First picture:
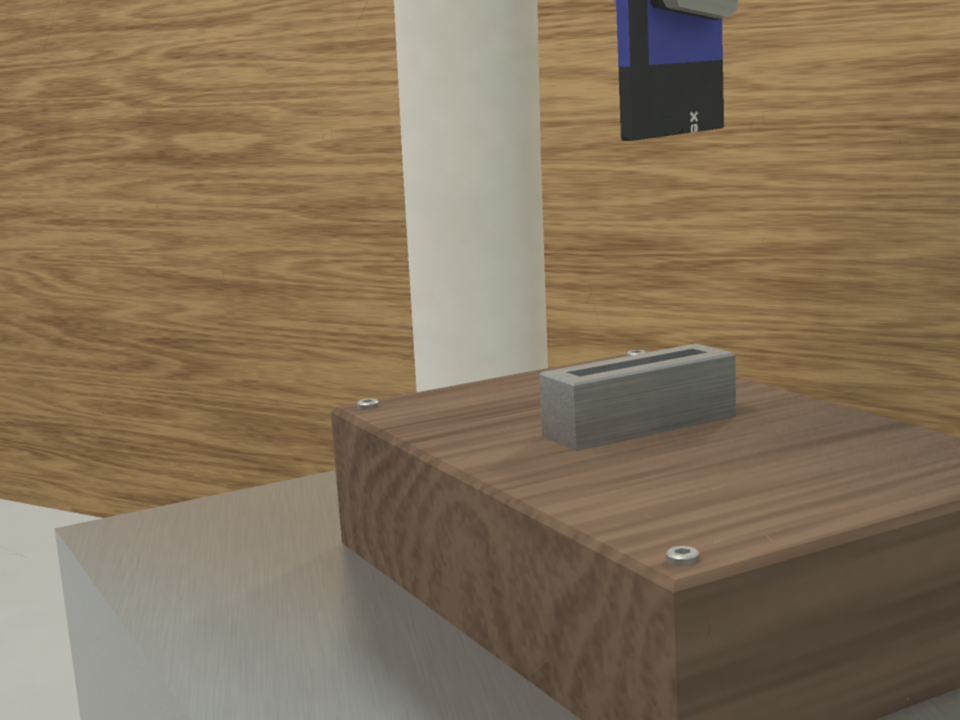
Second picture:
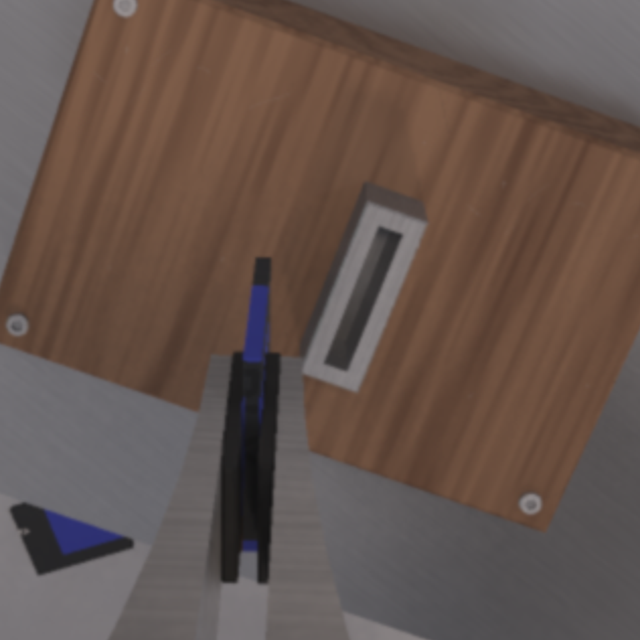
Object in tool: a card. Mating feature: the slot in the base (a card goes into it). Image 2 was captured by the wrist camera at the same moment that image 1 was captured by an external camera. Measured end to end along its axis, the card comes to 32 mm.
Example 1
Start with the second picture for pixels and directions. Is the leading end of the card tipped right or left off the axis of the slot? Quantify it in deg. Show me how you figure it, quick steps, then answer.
Leading end at (262, 339)
30 mm back along its center line: (252, 449)
If it were straight, that would be at (252, 449)
The difference has a component of 0.0 px left
At about 8.75 px/mm, that's 0.0 / 8.75 = 0.0 mm
Its back end leans asin(0.0 / 30) = 0° that way
Answer: 0°
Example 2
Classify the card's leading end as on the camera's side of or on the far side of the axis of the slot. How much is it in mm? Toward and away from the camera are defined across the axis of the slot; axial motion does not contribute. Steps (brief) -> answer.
The second picture: leading end at (262, 339), slot at (362, 299)
The first picture: leading end at (674, 134), slot at (638, 362)
Let g be the gap along the axis, d the offset away from the second picture's camera, and s the offset to the right in the second picture
s ≈ -15.1 mm
In the second picture it looks 4.2 mm out along the axis: 0.38 g + 0.92 d + 0.08 s = 4.2
In the first picture it looks 33.8 mm out along the axis: 0.97 g + 0.18 d + 0.13 s = 33.8
Solving: g = 38.7 mm, d = -10.1 mm
Answer: 10.1 mm to the camera's side
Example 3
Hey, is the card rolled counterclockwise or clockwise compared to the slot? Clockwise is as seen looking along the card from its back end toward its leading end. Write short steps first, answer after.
Across its leading end, its midline runs from (254, 339) to (270, 339)
Matched to the slot, that would run from (255, 337) to (269, 342)
So it's rolled about 19° counterclockwise
Answer: counterclockwise
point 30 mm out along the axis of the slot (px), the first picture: (632, 183)
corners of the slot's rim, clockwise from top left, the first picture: (565, 372), (692, 348), (708, 352), (579, 376)
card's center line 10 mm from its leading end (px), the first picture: (672, 66)
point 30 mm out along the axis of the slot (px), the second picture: (370, 380)
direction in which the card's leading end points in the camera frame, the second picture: [0.04, -0.23, 0.97]
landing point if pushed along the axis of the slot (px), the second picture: (271, 242)
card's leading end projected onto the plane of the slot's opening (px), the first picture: (681, 385)
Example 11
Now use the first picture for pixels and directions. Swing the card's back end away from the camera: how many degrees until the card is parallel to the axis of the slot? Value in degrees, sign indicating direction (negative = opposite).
0
